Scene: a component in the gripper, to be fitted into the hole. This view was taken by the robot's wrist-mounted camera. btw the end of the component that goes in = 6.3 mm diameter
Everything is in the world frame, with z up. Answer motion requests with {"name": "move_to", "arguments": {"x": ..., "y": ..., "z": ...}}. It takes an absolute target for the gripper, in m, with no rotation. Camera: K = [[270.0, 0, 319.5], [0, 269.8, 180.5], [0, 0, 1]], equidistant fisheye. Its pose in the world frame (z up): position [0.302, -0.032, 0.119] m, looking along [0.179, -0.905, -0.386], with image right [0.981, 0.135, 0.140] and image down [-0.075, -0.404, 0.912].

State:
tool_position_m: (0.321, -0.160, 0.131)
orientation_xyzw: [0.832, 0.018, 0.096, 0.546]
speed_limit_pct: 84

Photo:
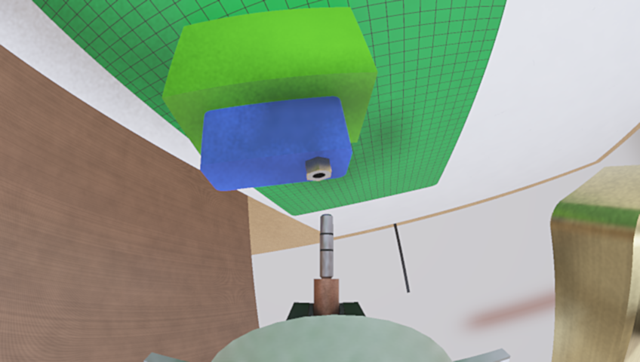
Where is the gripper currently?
(0.321, -0.160, 0.131)
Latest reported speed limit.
84%
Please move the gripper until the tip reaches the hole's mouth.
{"name": "move_to", "arguments": {"x": 0.320, "y": -0.160, "z": 0.110}}
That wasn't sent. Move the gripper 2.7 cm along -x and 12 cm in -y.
{"name": "move_to", "arguments": {"x": 0.294, "y": -0.280, "z": 0.131}}
